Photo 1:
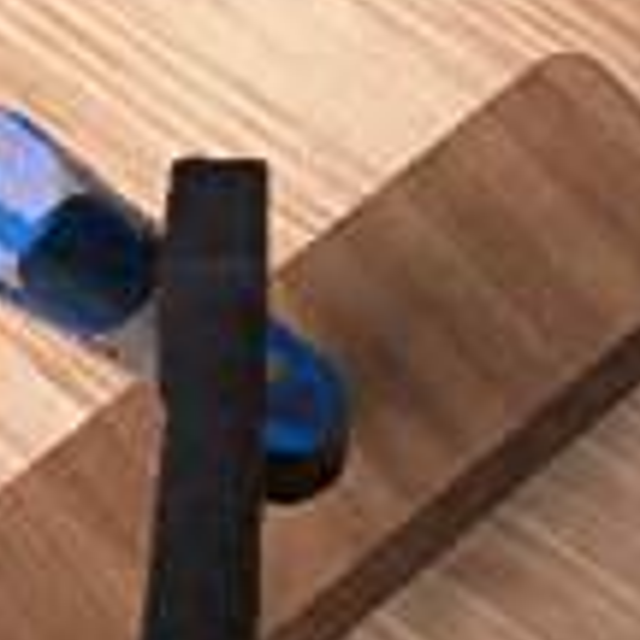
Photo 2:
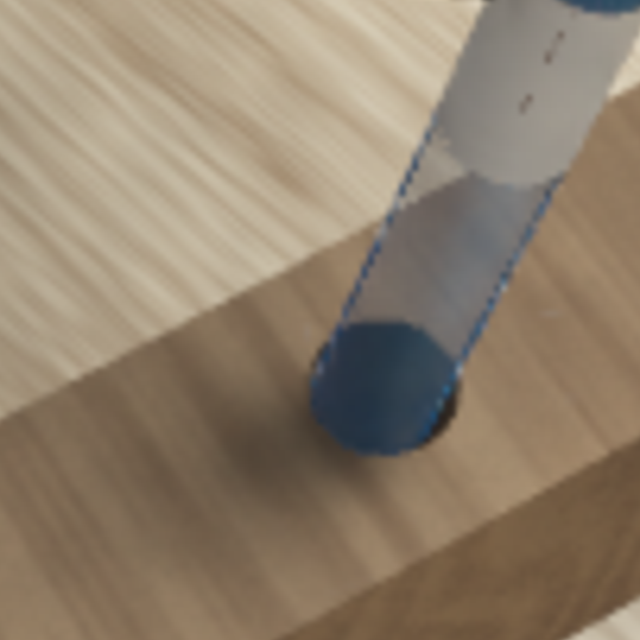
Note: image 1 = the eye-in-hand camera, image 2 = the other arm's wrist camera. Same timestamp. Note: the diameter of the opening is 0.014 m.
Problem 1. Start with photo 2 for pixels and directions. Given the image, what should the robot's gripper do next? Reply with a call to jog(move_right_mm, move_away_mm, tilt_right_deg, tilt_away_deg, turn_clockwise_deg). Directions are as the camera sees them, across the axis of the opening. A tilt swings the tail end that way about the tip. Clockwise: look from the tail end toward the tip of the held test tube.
jog(1.1, 3.7, -10, -5, 0)
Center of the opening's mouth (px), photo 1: (285, 441)
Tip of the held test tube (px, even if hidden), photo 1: (294, 402)
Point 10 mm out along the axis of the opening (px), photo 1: (280, 420)
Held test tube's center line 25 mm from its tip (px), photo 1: (234, 361)
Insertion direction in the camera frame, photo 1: [0.05, 0.34, 0.94]
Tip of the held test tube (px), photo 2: (368, 406)
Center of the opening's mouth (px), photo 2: (384, 386)
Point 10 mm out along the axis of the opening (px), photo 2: (391, 333)
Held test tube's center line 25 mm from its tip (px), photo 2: (442, 258)
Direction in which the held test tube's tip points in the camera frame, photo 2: [-0.18, 0.56, 0.81]
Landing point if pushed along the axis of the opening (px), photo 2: (367, 420)
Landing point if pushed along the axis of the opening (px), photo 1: (295, 408)
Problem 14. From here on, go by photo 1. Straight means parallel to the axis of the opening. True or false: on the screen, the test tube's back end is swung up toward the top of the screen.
False
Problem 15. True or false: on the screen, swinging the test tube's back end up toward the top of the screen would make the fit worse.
False
